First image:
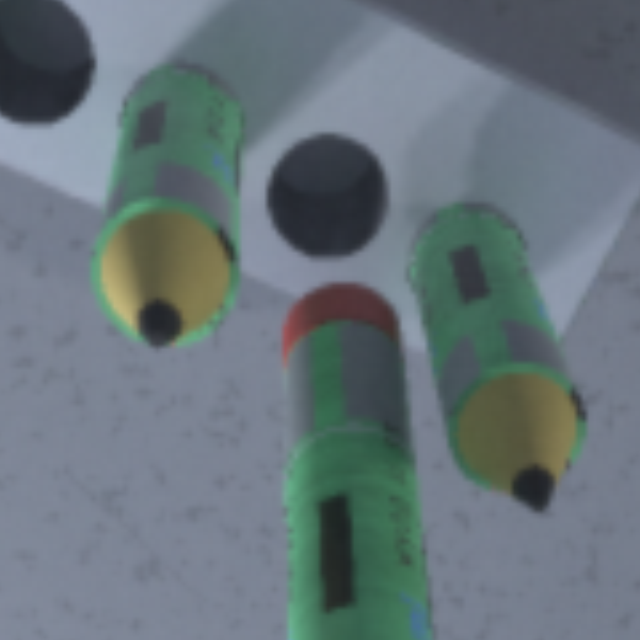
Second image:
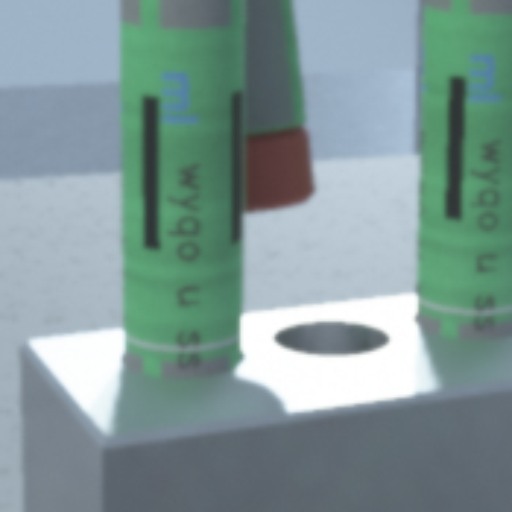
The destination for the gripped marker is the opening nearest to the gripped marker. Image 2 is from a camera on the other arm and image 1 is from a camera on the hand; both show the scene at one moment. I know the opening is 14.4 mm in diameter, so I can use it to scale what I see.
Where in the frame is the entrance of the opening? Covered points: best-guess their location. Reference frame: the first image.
[328, 198]
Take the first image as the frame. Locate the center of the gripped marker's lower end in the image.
[341, 331]
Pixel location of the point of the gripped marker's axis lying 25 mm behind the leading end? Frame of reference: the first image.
[350, 457]
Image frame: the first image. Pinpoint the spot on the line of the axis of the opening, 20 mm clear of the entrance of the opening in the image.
[334, 252]
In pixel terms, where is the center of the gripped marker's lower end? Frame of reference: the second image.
[260, 205]
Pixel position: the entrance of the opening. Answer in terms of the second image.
[332, 338]
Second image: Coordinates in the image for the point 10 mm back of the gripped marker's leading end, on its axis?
[250, 122]
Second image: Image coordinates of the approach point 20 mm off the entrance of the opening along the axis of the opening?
[334, 173]
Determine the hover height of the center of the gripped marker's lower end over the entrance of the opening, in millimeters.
14 mm
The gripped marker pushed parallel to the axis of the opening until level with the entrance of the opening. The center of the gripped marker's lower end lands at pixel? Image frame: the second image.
[259, 320]
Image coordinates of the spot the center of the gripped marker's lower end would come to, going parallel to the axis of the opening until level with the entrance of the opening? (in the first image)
[337, 289]
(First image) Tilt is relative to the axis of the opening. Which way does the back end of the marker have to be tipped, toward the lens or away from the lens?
Toward the lens
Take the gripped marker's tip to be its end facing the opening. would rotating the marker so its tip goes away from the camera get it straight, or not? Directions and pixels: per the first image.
yes
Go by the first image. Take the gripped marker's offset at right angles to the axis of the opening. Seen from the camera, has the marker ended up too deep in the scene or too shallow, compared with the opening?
Too deep
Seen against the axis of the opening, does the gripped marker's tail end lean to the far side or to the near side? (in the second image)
far side
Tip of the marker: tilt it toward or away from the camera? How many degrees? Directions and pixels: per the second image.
Away, 7°
